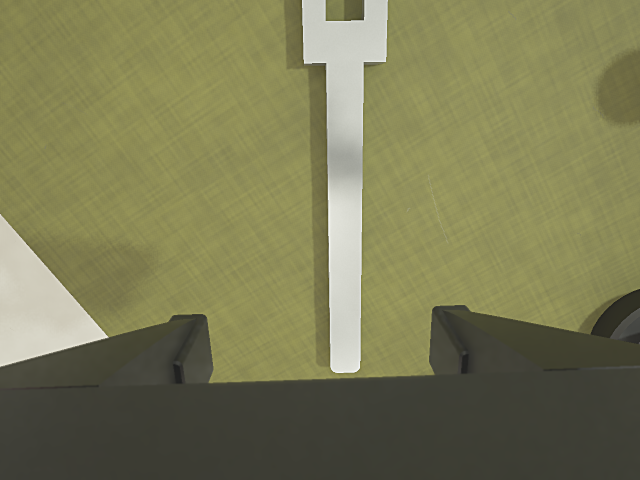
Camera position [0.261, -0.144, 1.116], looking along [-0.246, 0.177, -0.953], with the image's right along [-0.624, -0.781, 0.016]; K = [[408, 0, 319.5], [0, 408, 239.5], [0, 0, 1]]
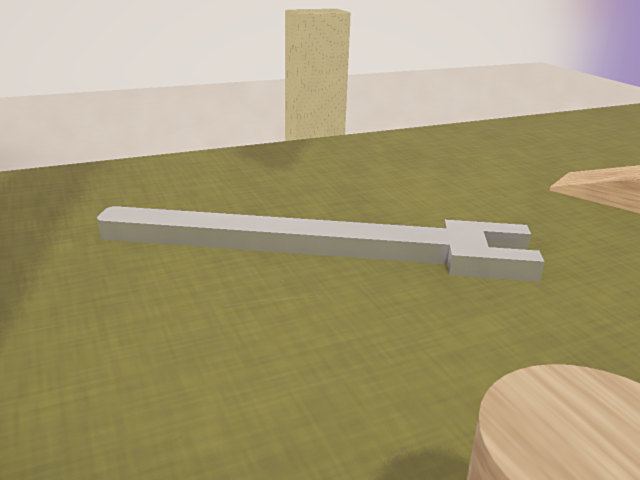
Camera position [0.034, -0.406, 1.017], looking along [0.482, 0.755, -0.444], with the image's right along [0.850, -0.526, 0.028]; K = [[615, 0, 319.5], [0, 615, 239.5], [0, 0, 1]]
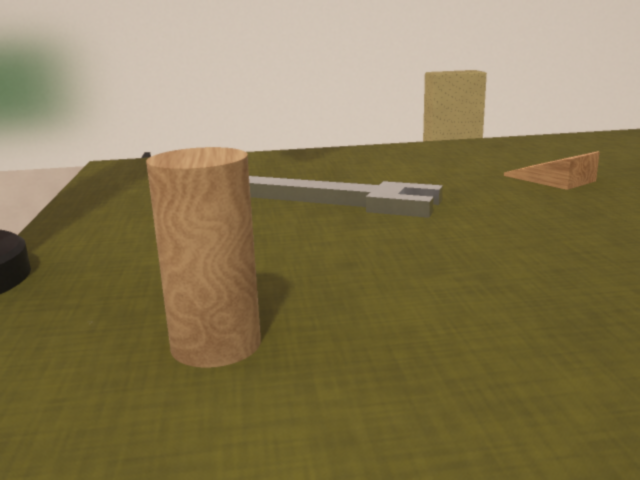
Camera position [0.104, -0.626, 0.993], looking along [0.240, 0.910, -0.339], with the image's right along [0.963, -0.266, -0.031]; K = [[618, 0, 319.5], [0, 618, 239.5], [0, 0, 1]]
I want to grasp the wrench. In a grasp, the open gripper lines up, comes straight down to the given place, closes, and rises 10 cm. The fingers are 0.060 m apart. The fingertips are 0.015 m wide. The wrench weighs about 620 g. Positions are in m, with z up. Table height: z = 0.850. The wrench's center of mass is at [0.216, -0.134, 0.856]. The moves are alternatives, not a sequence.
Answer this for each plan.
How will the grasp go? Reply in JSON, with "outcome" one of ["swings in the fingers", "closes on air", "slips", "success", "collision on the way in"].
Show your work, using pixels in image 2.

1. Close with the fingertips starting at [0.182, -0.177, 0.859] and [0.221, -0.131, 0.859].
Open fingertips: [321, 280] and [336, 231]
Their height above the table: 0.009 m
Way in: a finger hits the wrench at [351, 226].
Answer: {"outcome": "collision on the way in"}

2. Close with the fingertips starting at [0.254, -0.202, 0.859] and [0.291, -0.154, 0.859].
Open fingertips: [460, 267] and [449, 221]
Their height above the table: 0.009 m
Way in: clear.
The fingers overlap it by 0.004 m from their tips.
Width at the pads: 0.046 m
Once gripped, the pads press on it head-on.
Weight: about 620 g
Center of mass: [332, 238], 0.071 m horizontally from the middle of where it's gripped
That's more twist than the pads can resist.
Answer: {"outcome": "swings in the fingers"}

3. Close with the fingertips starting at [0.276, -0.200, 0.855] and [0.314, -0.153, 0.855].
Open fingertips: [485, 263] and [475, 219]
Their height above the table: 0.005 m
Way in: a finger hits the wrench at [505, 259].
Answer: {"outcome": "collision on the way in"}

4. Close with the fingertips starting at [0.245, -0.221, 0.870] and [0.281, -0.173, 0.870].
Open fingertips: [476, 269] and [462, 220]
Their height above the table: 0.020 m
Way in: clear.
Between the pads: nothing. They close 0.007 m short of it.
Answer: {"outcome": "closes on air"}

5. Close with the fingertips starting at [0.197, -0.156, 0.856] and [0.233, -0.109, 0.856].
Open fingertips: [324, 261] and [333, 217]
Their height above the table: 0.006 m
Way in: clear.
The fingers overlap it by 0.006 m from their tips.
Width at the pads: 0.021 m
Once gripped, the pads press on it head-on.
Weight: about 620 g
Center of mass: [332, 238], 0.002 m horizontally from the middle of where it's gripped
The pads can hold that.
Answer: {"outcome": "success"}

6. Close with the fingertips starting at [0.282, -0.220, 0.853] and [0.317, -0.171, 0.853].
Open fingertips: [520, 279] and [499, 232]
Their height above the table: 0.003 m
Way in: clear.
The fingers overlap it by 0.010 m from their tips.
Width at the pads: 0.047 m
Once gripped, the pads press on it head-on.
Weight: about 620 g
Center of mass: [332, 238], 0.104 m horizontally from the middle of where it's gripped
That's more twist than the pads can resist.
Answer: {"outcome": "swings in the fingers"}
